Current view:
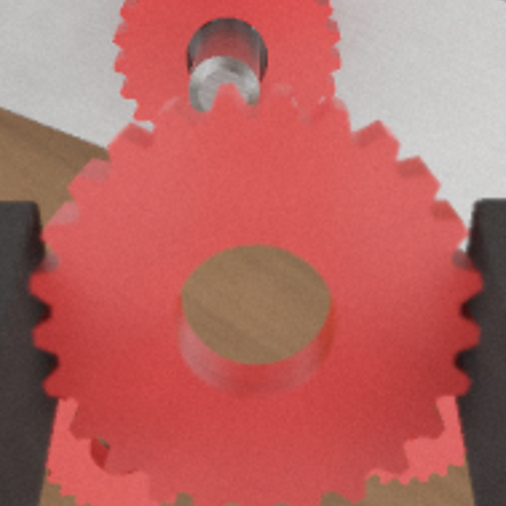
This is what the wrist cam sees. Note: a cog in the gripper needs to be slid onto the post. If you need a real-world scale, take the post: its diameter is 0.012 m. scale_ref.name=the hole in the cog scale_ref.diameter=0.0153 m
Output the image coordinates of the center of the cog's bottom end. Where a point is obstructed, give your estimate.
(256, 294)
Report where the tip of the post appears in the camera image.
(223, 94)
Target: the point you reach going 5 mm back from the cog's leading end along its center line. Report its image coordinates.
(255, 309)
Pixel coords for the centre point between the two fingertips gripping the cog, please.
(255, 286)
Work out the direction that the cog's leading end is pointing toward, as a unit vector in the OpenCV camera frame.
[0.02, -0.32, 0.95]
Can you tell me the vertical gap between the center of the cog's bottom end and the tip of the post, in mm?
78.1 mm
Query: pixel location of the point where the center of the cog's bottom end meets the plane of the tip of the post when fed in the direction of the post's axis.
(258, 79)
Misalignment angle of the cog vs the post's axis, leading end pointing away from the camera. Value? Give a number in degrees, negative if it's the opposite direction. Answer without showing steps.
9.7
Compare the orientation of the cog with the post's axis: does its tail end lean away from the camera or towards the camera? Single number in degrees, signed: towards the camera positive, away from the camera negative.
9.7
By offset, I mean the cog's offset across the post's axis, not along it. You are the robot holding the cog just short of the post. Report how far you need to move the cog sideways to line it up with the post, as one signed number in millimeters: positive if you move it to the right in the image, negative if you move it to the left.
-5.6 mm
